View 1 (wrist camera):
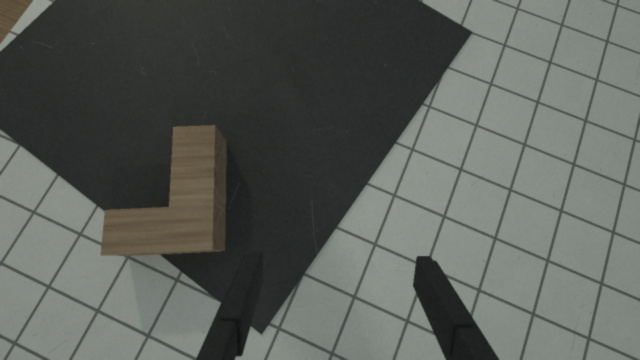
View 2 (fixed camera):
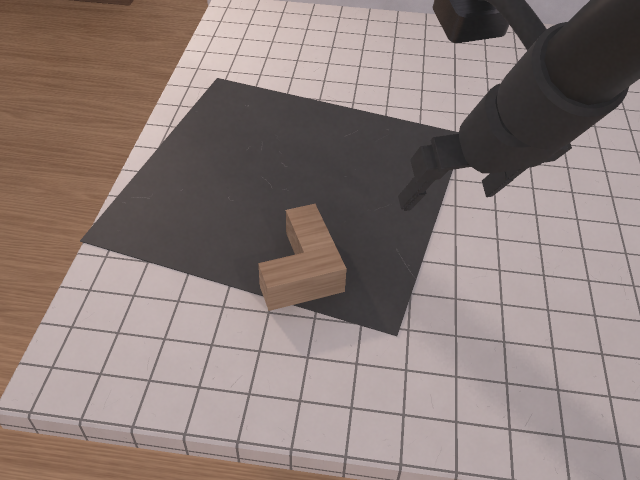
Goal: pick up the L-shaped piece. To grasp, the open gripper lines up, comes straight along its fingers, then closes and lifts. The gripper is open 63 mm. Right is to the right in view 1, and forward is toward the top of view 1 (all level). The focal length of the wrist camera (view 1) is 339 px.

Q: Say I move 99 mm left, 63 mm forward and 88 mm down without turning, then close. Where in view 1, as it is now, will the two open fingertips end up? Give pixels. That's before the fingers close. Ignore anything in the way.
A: (144, 173) and (233, 175)

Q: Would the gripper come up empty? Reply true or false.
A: false

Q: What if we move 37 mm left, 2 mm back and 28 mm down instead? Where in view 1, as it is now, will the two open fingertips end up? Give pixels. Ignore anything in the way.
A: (195, 269) and (323, 272)

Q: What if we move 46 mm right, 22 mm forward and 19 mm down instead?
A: (365, 220) and (494, 223)

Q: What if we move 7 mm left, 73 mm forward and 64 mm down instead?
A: (271, 149) and (368, 152)

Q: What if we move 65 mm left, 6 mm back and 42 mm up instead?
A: (14, 290) and (232, 296)

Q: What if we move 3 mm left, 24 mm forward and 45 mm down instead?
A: (271, 220) and (383, 223)

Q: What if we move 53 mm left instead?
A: (135, 267) and (287, 271)

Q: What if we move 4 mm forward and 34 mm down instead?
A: (273, 257) and (394, 260)
